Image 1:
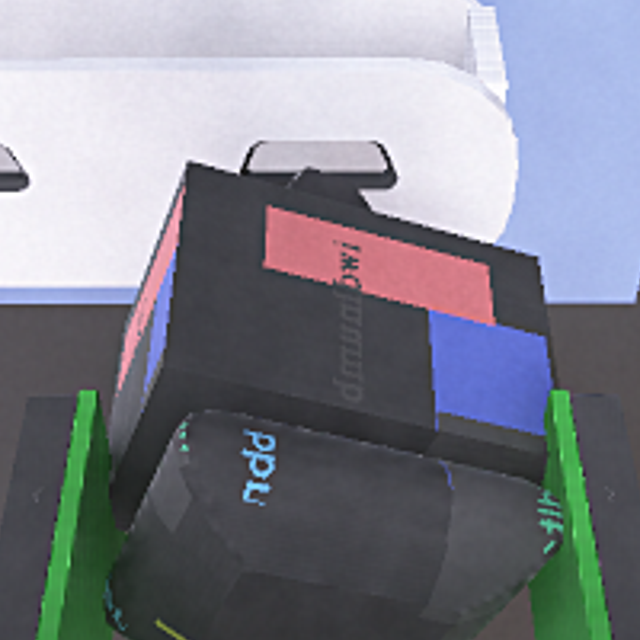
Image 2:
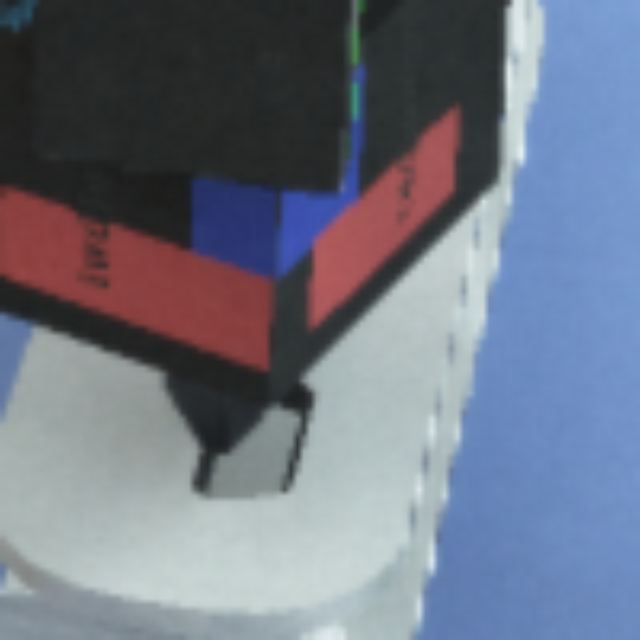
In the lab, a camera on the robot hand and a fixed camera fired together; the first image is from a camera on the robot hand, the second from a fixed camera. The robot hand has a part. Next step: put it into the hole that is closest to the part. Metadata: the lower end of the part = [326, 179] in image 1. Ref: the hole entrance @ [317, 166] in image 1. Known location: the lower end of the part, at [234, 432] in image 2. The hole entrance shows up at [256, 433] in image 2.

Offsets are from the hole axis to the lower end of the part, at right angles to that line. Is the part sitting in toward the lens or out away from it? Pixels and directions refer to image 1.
out

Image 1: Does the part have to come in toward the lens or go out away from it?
in

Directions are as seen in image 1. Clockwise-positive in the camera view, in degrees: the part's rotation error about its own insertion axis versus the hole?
20.2°

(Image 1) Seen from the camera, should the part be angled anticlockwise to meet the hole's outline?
Yes

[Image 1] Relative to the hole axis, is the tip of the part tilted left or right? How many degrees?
0.5° right

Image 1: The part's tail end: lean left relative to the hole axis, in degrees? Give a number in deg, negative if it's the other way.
0.5
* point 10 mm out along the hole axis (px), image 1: [317, 226]
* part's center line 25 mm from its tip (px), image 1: [324, 346]
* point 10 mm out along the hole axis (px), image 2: [261, 326]
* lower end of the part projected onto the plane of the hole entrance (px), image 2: [234, 438]
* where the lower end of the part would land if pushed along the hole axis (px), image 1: [326, 176]

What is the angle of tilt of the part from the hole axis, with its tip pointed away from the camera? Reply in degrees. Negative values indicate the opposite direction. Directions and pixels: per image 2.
-0.6
